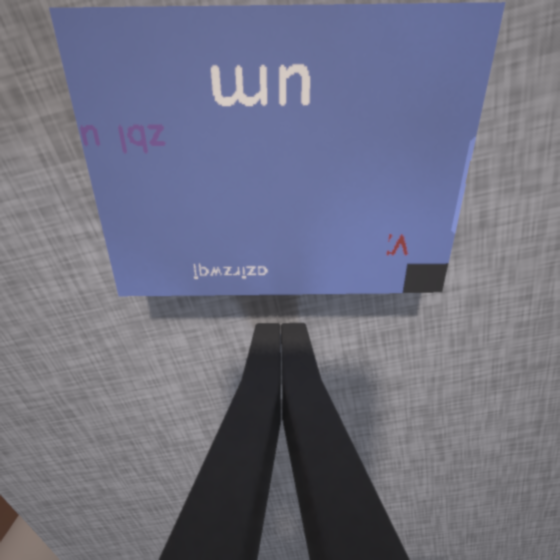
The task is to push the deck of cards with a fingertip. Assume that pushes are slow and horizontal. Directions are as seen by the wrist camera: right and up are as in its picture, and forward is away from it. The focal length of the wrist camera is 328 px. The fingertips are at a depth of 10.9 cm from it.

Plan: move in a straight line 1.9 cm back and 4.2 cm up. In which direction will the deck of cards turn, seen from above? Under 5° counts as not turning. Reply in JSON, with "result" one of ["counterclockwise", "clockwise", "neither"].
{"result": "neither"}

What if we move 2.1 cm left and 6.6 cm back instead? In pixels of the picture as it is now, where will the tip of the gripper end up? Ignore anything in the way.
[117, 442]

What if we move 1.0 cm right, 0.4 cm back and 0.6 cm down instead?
[312, 364]

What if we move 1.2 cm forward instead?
[280, 337]

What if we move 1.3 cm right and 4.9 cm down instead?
[318, 492]
